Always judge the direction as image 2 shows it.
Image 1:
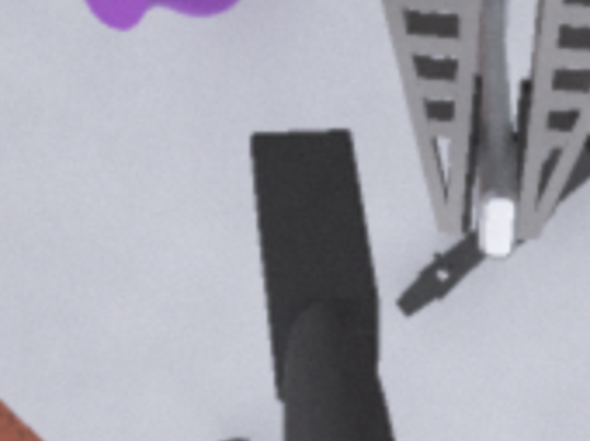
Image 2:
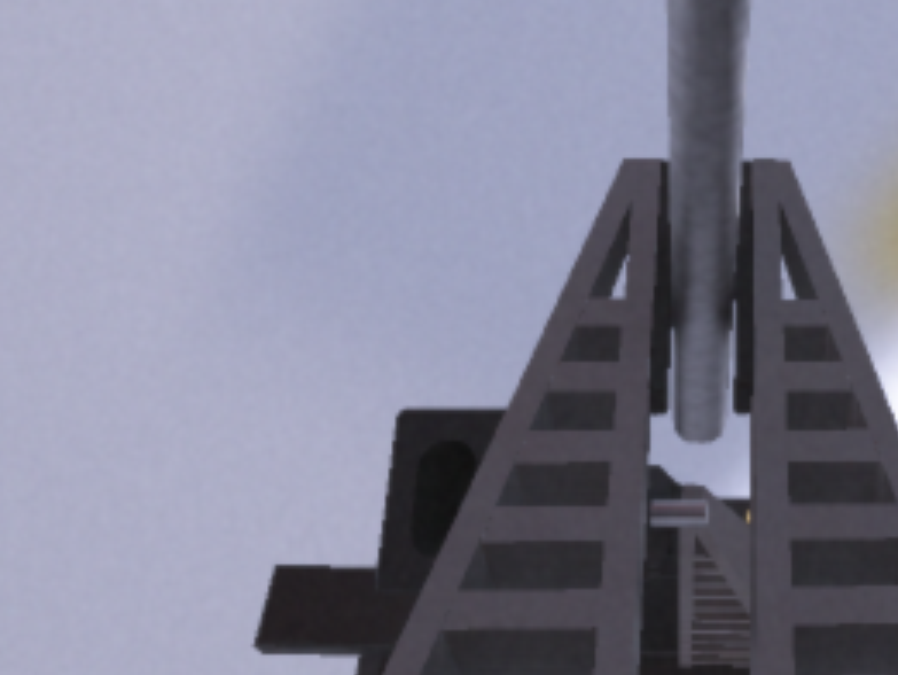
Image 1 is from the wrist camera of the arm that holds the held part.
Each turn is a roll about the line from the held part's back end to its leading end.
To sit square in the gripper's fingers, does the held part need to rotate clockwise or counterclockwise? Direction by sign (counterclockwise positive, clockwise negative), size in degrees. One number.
-1
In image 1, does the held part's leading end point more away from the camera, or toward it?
Away
